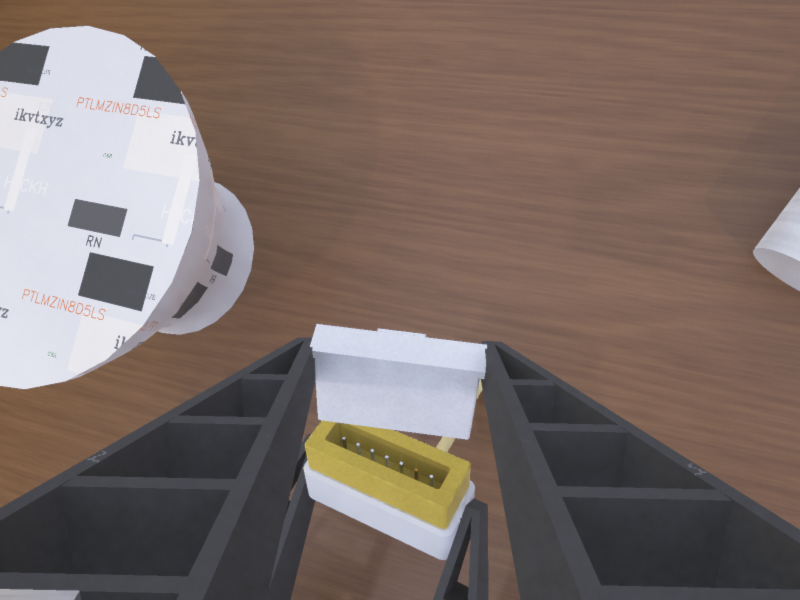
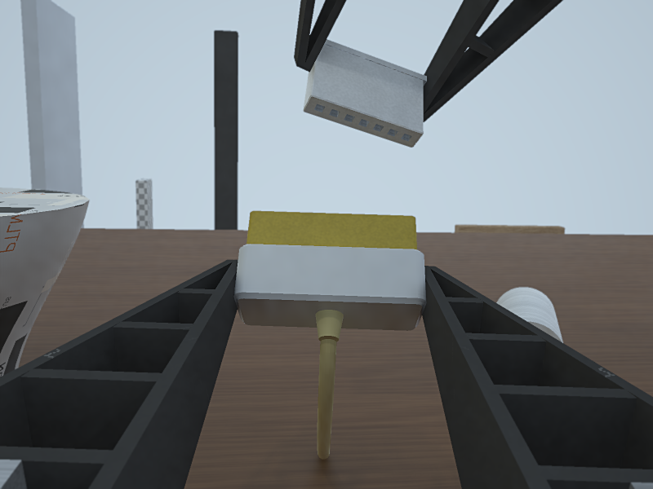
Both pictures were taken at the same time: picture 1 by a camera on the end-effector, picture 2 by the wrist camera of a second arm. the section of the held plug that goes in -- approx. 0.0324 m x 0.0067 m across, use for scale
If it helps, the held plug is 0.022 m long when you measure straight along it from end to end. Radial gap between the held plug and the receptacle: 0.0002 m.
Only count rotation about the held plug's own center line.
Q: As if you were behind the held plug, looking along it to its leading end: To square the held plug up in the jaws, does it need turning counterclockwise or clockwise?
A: counterclockwise
